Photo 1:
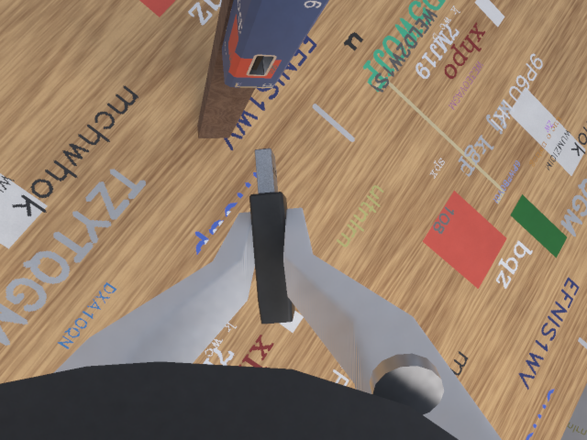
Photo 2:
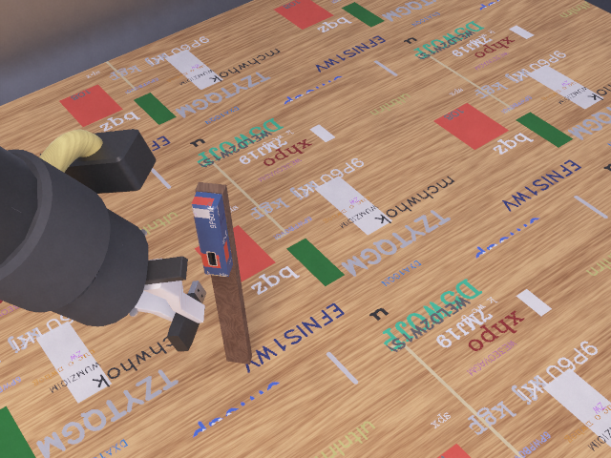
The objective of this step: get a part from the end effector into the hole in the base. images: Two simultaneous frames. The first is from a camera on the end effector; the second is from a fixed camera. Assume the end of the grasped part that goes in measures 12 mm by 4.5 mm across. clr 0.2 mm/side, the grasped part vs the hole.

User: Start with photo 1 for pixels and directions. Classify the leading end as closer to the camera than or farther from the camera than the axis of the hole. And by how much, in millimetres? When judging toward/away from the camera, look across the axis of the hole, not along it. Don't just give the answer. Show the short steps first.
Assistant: Photo 1: leading end at [265, 153], hole at [260, 65]
Photo 2: leading end at [199, 286], hole at [212, 258]
Let g be the gap along the axis, d the offset away from photo 1's camera, and s the offset to the right in photo 1
s ≈ -0.9 mm
In photo 1 it looks 22.8 mm out along the axis: 0.92 g + 0.4 d = 22.8
In photo 2 it looks -0.9 mm across the axis (right is positive): 0.57 d + 0.82 s = -0.9
Solving: g = 24.9 mm, d = -0.3 mm
Final answer: Closer, 0.3 mm

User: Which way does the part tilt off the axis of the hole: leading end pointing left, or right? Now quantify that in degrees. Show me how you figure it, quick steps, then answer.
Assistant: Leading end at [265, 153]
30 mm back along its center line: [274, 259]
If it were straight, that would be at [274, 259]
The difference has a component of 0.2 px left
At about 3.6 px/mm, that's 0.2 / 3.6 = 0.1 mm
Its rear end leans asin(0.1 / 30) = 0° that way
Final answer: 0°

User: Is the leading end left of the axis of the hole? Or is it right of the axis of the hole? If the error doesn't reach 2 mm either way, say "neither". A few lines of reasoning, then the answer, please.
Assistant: Leading end at [265, 153], hole at [260, 65]
Gap along the axis ≈ 25.0 mm
Pushed straight in, it lands at [257, 65]
Its miss has a component of 3.1 px left
Scale that way ≈ 3.54 px/mm
Offset = 3.1 / 3.54 = 0.9 mm
Final answer: neither

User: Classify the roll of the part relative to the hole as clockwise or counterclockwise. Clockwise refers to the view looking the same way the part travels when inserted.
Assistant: Counterclockwise
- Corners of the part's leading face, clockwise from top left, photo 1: [254, 149], [270, 147], [275, 156], [260, 157]
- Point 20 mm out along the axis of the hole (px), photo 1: [266, 135]
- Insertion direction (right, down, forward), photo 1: [-0.09, -1.00, 0.03]
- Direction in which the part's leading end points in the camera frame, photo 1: [-0.08, -1.00, 0.03]
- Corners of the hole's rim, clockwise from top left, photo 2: [207, 252], [214, 252], [216, 265], [209, 264]
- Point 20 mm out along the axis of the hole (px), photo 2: [203, 281]
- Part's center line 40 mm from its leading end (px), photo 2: [180, 336]
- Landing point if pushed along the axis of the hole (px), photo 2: [210, 258]

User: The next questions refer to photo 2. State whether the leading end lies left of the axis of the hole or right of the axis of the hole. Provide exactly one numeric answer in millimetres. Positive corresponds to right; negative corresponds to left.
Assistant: -0.9
